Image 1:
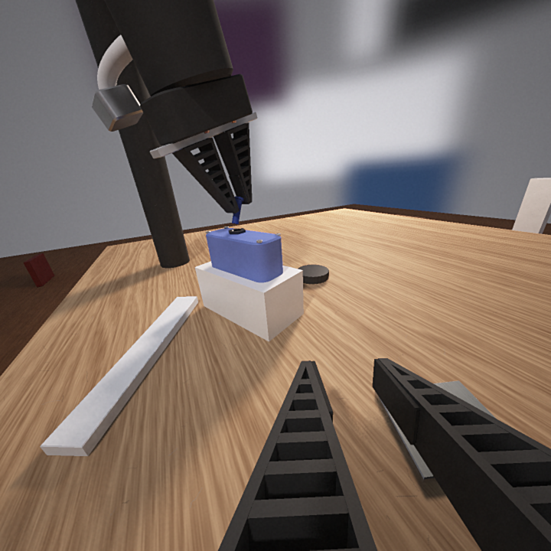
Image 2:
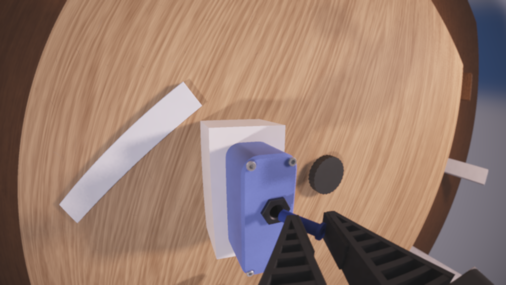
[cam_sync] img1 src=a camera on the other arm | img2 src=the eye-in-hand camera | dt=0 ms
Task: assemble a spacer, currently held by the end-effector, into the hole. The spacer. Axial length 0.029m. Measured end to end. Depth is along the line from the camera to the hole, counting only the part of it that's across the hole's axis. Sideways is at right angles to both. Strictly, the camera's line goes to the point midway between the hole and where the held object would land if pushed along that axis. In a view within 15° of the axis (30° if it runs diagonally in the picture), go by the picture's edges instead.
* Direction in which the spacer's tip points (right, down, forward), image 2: [-0.68, -0.12, 0.72]
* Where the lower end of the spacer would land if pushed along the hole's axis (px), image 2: (277,210)
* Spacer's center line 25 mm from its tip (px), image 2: (316,229)
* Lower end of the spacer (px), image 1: (235,223)
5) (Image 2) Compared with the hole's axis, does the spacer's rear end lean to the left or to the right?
Right
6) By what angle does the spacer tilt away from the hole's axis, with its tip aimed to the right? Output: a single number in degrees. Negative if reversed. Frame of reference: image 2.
-18
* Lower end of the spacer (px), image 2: (282,215)
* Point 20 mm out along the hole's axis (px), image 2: (292,227)
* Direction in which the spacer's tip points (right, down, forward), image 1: [-0.18, 0.98, 0.10]
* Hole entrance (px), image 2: (276,212)
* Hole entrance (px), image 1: (236,229)
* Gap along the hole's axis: 7 mm
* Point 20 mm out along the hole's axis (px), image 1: (234,212)
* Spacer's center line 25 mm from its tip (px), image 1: (238,201)
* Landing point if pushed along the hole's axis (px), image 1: (236,229)
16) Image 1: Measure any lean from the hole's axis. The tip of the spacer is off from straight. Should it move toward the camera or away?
away
